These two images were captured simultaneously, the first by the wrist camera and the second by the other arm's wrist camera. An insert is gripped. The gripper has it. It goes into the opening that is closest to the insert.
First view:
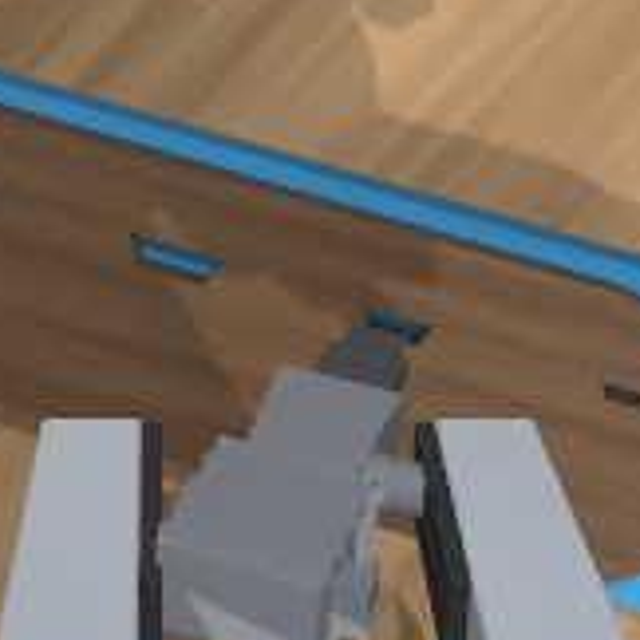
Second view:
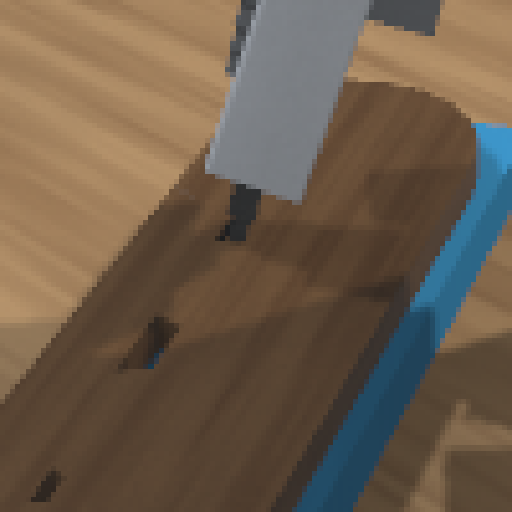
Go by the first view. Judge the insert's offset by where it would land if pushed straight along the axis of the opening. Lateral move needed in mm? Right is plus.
1.4 mm
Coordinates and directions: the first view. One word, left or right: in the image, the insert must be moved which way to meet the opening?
right
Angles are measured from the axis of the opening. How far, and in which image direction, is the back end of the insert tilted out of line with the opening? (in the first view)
16° to the left
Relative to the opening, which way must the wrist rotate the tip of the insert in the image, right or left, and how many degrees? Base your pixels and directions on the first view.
Left, 16 degrees
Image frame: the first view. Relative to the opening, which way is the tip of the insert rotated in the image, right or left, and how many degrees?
Right, 16 degrees
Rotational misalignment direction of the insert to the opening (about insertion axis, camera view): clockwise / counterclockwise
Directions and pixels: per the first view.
counterclockwise
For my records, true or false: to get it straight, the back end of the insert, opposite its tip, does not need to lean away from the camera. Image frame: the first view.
True
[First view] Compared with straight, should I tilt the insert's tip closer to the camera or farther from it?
Farther from the camera.
